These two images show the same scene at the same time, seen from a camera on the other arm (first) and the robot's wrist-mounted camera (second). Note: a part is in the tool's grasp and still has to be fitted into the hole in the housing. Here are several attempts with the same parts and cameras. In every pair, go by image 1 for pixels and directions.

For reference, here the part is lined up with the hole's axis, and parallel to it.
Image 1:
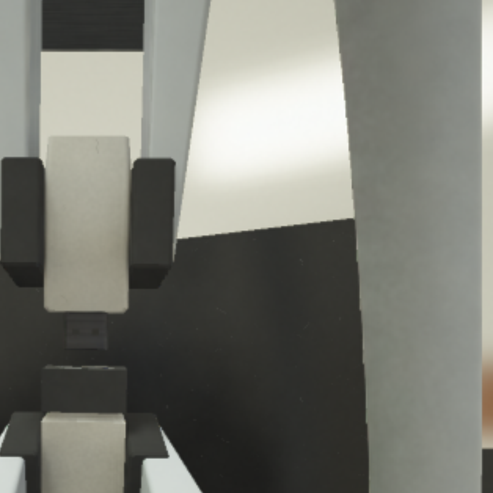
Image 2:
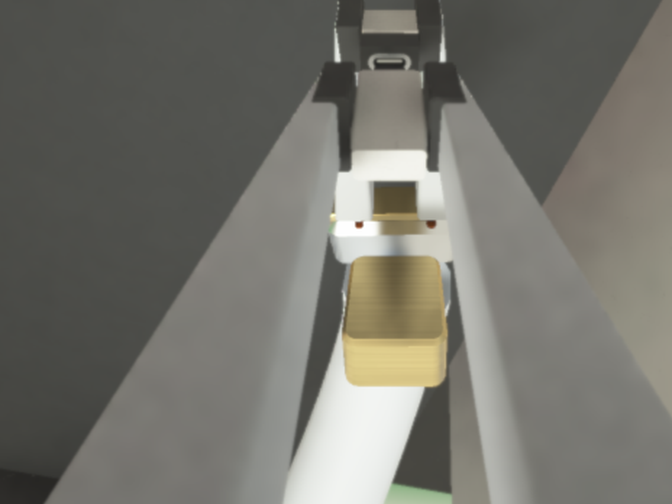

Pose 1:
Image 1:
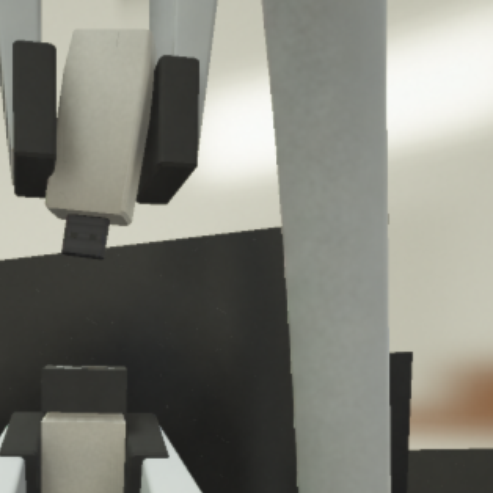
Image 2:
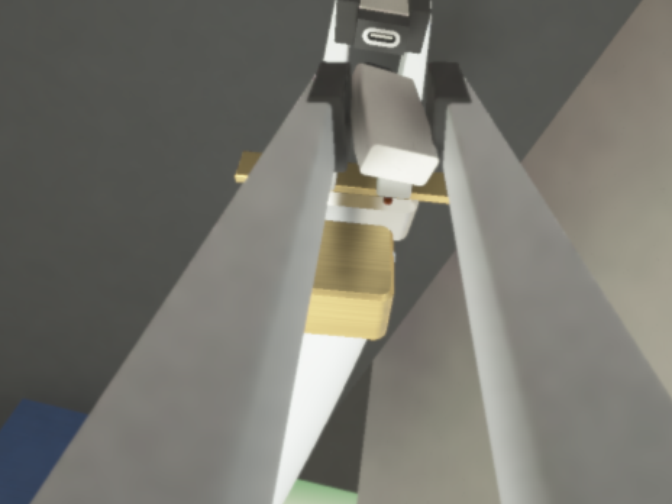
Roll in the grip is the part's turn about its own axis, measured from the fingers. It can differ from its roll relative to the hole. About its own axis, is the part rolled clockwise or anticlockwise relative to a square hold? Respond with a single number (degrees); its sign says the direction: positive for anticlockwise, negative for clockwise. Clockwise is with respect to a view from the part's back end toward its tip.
-23

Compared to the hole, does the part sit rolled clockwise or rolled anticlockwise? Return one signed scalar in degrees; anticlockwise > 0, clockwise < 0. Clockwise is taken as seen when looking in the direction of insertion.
-14
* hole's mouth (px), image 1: (85, 367)

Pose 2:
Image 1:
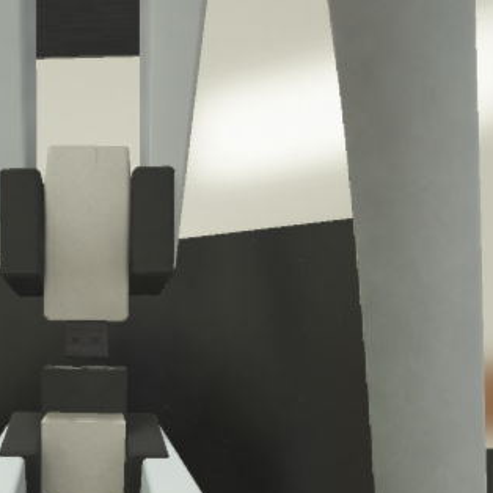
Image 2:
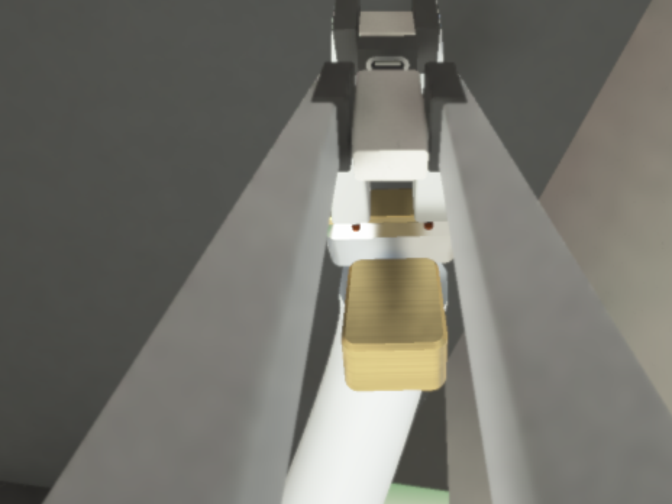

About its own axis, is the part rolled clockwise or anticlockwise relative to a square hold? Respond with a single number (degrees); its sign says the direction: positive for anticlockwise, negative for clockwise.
0

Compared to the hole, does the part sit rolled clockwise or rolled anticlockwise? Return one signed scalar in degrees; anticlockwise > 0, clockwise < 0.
0
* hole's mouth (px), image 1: (85, 367)

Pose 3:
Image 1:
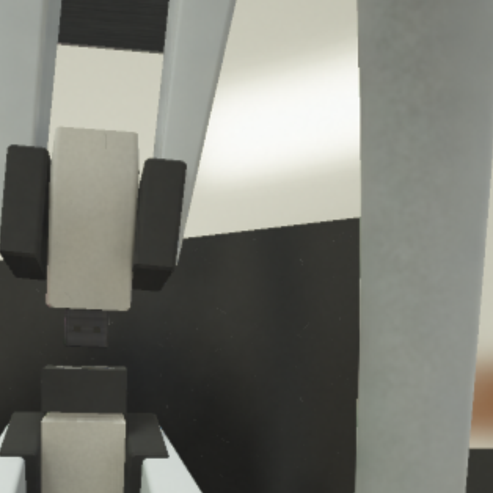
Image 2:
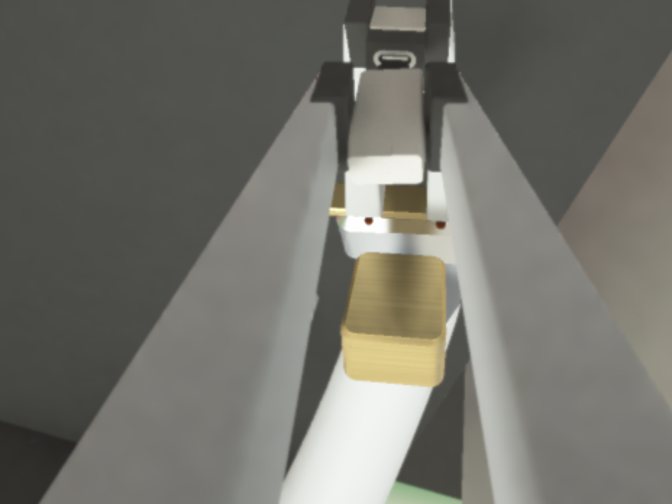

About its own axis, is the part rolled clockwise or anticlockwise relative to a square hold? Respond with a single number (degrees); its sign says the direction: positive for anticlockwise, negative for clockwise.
5

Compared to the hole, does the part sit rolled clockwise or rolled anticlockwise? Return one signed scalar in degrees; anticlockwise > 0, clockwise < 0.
5
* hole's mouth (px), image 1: (85, 367)

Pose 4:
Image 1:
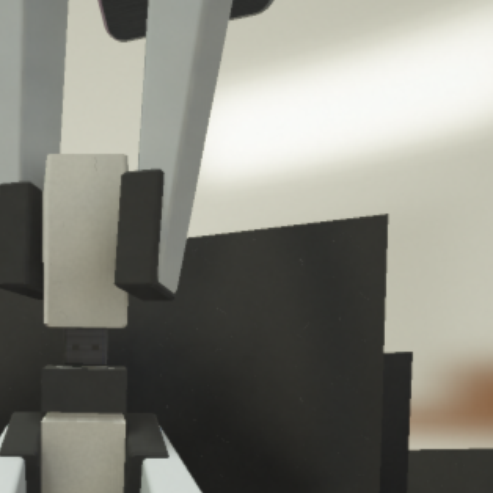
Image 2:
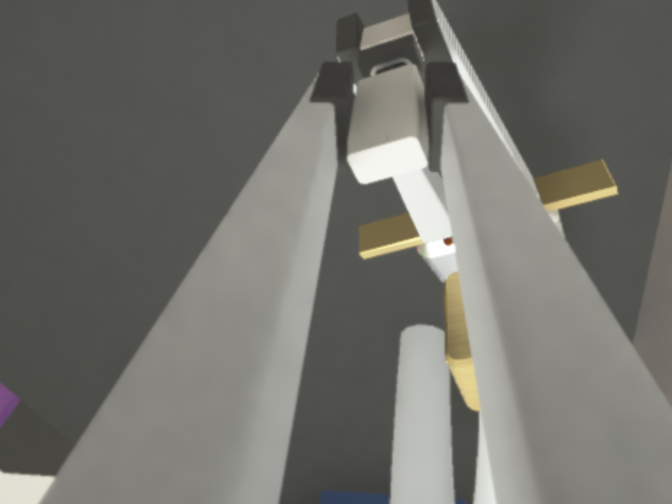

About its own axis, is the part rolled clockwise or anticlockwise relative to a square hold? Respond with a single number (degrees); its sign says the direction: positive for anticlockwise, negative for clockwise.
21

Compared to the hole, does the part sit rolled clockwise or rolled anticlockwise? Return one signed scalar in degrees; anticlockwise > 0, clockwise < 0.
0
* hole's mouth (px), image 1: (85, 367)
